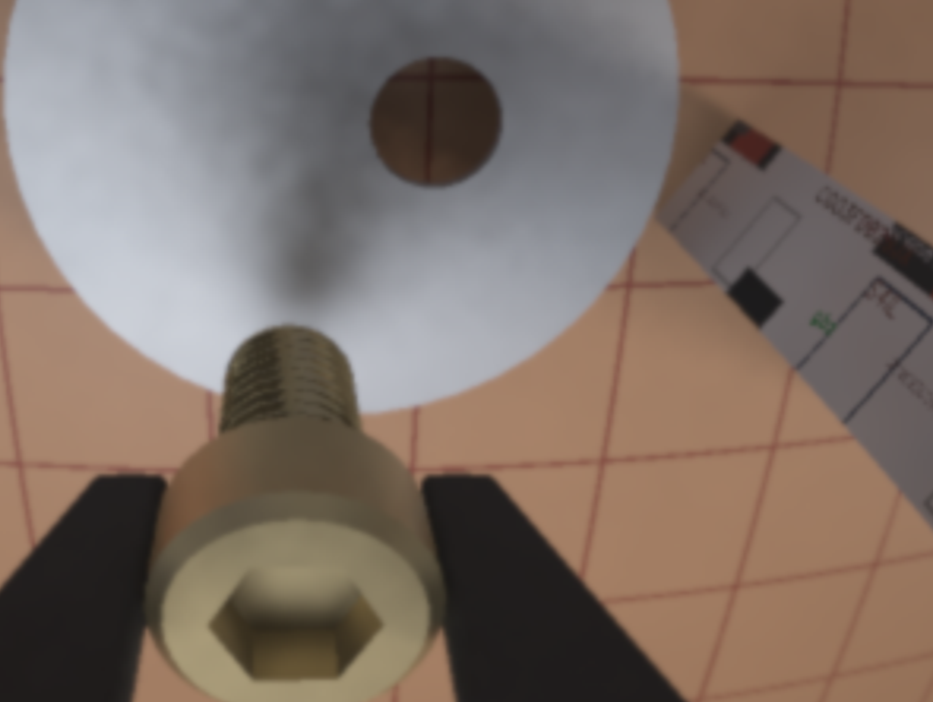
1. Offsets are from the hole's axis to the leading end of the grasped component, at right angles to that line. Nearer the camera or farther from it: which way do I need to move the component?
Nearer the camera.

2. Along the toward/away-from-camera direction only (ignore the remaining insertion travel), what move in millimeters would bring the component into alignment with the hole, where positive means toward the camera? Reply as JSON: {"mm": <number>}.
{"mm": 23.6}

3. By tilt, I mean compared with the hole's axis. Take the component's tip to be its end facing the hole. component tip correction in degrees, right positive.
2

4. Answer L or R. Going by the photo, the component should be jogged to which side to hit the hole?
R

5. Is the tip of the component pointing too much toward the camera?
No
